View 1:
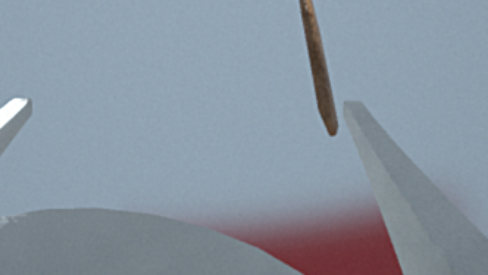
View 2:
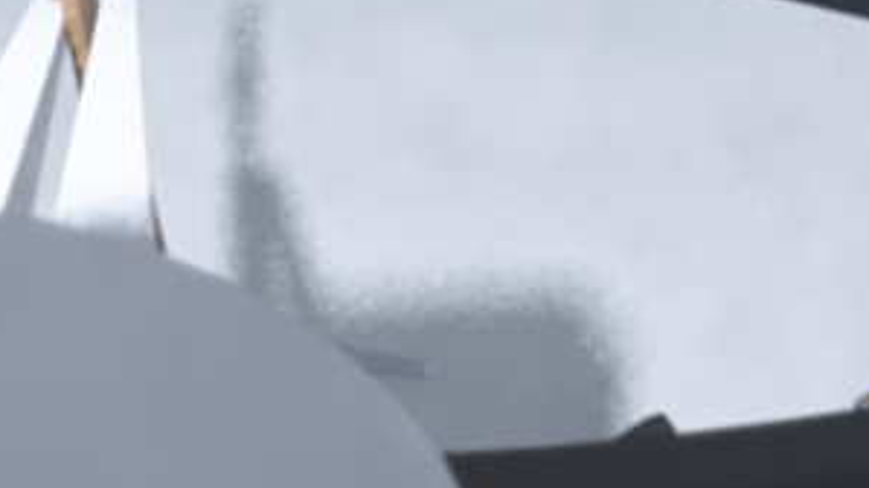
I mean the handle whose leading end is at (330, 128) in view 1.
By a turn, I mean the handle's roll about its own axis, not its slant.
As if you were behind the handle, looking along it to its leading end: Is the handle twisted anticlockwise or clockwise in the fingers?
clockwise

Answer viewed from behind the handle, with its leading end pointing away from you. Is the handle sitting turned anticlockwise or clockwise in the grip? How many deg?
9° clockwise

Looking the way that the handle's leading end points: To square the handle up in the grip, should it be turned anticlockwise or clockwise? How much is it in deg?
9° anticlockwise

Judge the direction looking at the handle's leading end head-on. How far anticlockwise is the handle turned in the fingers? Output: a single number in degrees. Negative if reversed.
9
